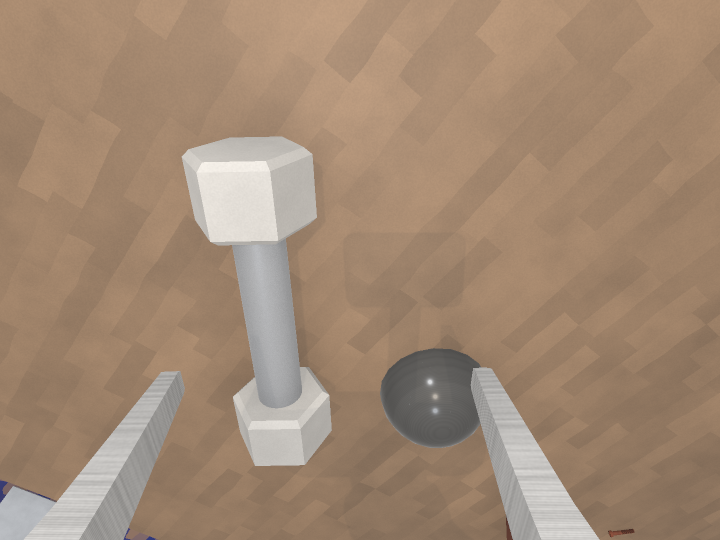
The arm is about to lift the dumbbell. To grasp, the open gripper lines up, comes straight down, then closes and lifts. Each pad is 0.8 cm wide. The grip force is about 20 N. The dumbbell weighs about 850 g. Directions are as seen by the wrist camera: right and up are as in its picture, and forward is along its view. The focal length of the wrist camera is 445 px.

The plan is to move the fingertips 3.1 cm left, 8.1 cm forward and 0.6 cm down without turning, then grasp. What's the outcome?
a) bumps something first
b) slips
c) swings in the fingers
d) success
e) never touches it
e

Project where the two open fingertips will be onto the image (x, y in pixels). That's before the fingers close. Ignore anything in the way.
(185, 349) and (364, 347)

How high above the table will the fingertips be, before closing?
3.9 cm

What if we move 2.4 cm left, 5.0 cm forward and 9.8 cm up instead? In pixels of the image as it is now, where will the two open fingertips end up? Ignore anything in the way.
(172, 108) and (381, 106)

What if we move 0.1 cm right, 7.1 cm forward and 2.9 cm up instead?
(246, 277) and (433, 274)

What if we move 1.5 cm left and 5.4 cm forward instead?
(197, 347) and (402, 345)

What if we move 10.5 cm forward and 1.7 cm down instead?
(261, 362) and (422, 360)

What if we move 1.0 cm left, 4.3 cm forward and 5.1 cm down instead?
(201, 482) and (418, 480)

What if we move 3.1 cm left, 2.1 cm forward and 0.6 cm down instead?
(117, 381) and (367, 378)

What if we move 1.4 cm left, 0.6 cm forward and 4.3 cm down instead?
(144, 514) and (420, 511)

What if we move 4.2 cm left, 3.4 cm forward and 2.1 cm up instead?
(104, 301) and (334, 299)
